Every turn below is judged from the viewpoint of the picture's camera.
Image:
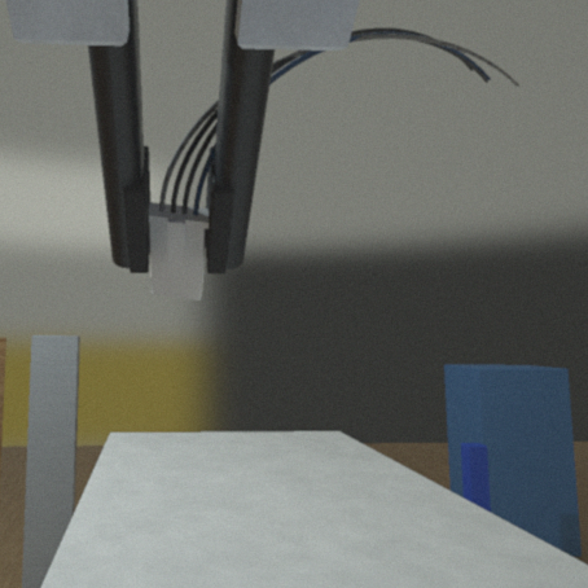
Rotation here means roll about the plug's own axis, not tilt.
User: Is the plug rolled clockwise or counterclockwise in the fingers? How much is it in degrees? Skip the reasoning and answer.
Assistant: clockwise, 10°
